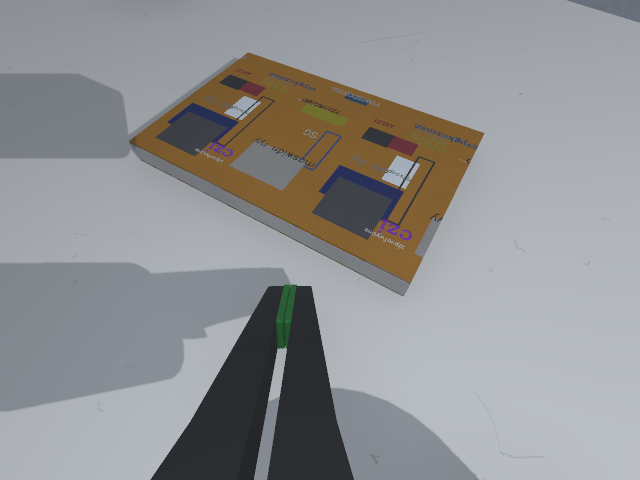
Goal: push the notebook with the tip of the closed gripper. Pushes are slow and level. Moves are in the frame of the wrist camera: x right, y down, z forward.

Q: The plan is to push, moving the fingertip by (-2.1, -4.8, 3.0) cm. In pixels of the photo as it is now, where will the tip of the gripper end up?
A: (249, 174)

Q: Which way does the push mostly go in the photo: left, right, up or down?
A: up

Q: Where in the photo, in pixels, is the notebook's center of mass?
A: (308, 147)

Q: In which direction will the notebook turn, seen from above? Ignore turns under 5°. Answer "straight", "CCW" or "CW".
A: CW

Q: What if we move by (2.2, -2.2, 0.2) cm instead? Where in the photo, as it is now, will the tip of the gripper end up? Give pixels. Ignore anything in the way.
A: (354, 233)
